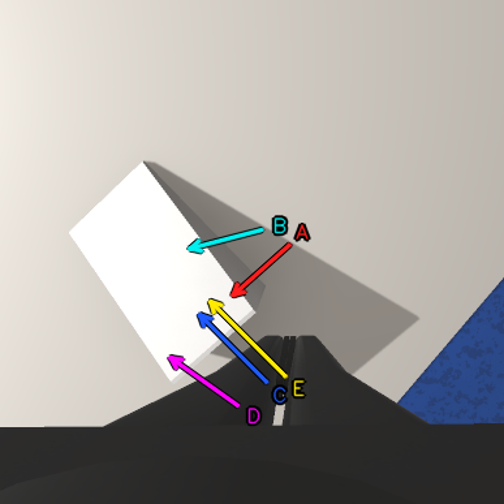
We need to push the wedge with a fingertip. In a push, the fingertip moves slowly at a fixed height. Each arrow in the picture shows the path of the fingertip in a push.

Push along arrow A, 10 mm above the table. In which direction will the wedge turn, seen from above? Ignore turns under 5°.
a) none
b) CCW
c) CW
c
